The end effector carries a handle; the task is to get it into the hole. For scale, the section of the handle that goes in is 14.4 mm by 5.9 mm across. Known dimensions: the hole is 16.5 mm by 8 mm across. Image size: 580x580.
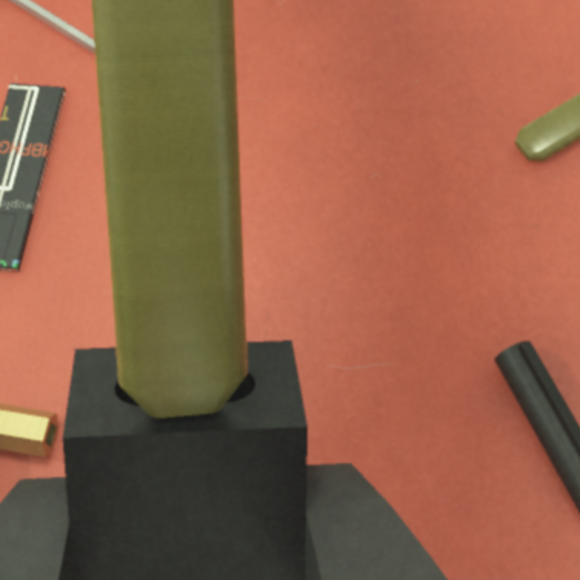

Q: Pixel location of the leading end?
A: x=185, y=407
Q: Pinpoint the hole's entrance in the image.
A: x=185, y=385
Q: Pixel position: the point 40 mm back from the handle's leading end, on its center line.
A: x=166, y=58
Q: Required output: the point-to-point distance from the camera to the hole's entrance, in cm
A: 14.2 cm
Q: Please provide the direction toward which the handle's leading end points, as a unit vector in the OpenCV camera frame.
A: [0.03, 0.96, 0.28]
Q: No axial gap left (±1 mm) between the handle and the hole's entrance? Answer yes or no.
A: Yes
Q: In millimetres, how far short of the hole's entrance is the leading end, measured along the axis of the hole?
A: 0.9 mm
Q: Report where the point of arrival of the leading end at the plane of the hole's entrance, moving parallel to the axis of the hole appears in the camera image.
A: x=185, y=414
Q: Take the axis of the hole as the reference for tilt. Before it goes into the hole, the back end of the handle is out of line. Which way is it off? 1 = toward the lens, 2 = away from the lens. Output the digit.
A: 2
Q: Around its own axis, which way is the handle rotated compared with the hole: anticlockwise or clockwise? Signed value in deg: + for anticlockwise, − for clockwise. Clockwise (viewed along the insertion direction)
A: 3.2
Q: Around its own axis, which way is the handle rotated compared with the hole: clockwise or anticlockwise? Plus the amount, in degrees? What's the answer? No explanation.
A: Anticlockwise, 3.2 deg
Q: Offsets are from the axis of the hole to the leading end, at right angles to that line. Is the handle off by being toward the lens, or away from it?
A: Toward the lens, 5.9 mm.
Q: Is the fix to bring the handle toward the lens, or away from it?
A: Away from the lens, 5.9 mm.
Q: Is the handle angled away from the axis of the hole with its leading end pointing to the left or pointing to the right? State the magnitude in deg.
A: Right, 1.4 deg
